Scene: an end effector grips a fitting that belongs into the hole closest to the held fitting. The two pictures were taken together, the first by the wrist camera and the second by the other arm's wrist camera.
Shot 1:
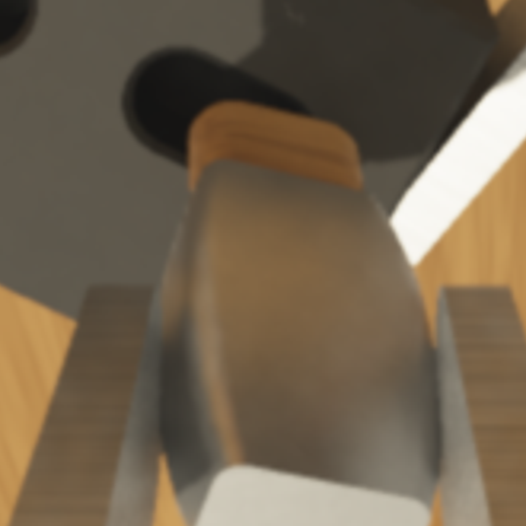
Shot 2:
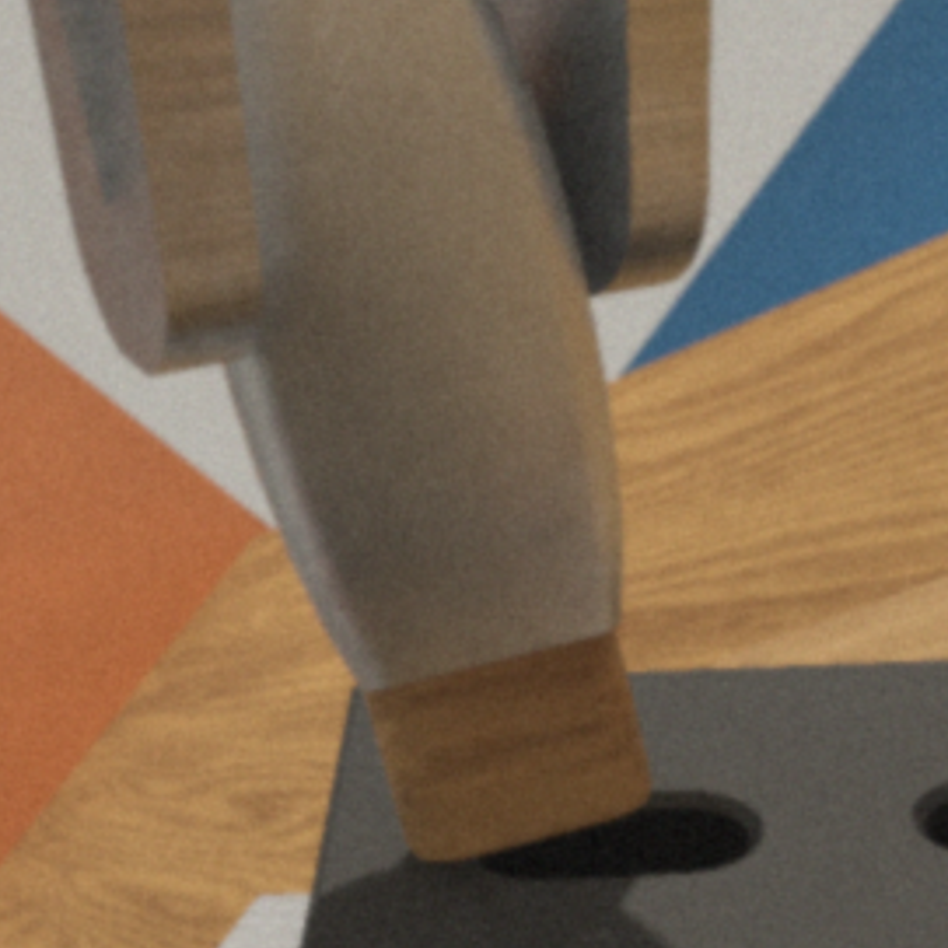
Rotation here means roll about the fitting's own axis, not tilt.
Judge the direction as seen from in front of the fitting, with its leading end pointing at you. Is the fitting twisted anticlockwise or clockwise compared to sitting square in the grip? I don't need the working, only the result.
anticlockwise
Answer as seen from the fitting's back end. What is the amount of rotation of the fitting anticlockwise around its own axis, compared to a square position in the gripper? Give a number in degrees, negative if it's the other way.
-18
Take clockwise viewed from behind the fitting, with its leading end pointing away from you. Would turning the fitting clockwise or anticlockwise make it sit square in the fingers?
anticlockwise
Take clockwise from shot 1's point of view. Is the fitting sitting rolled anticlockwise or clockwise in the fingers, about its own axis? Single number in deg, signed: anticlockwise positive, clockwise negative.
-18
